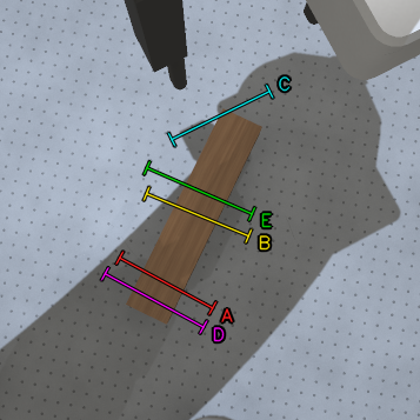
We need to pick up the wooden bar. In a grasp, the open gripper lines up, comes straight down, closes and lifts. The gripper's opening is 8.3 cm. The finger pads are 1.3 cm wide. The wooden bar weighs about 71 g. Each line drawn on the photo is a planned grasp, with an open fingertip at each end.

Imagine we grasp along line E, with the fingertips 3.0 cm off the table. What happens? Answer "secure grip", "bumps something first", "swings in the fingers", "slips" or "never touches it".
never touches it
